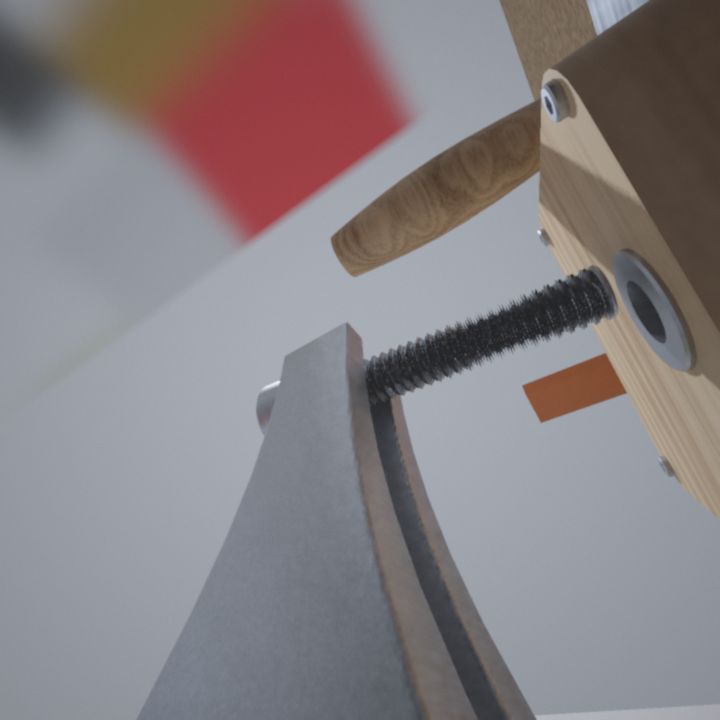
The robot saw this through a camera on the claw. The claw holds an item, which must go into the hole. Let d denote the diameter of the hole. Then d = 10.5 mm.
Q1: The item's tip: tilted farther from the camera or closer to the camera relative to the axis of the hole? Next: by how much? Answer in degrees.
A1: Farther, 2.5°

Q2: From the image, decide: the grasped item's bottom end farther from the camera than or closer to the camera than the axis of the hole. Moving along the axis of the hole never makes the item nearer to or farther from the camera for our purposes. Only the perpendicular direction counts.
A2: Farther

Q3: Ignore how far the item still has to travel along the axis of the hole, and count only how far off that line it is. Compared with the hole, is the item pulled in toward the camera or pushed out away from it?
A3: Pushed out

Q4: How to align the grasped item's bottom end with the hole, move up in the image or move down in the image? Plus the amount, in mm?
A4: Down, 5.5 mm

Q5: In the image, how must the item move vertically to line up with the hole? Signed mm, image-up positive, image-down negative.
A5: -5.5 mm

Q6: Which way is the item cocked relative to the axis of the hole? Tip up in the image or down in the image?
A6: Down

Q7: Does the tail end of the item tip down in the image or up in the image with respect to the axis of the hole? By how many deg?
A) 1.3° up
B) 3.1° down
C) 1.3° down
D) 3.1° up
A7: D

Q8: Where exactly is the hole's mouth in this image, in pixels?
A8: (645, 311)

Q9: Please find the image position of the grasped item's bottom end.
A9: (604, 290)

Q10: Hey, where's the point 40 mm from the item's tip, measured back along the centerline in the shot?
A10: (390, 374)

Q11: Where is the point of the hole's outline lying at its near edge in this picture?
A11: (656, 309)

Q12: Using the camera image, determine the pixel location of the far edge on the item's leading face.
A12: (598, 294)

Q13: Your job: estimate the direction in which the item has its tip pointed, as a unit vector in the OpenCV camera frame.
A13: [0.86, -0.36, -0.35]

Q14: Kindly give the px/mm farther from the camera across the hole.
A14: 1.9

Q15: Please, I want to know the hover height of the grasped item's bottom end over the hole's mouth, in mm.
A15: 2.1 mm

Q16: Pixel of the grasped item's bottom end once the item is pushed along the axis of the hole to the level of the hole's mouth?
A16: (618, 284)

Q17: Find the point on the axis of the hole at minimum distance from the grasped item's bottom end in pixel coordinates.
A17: (629, 318)

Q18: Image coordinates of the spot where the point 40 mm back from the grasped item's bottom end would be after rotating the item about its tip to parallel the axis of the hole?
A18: (396, 383)
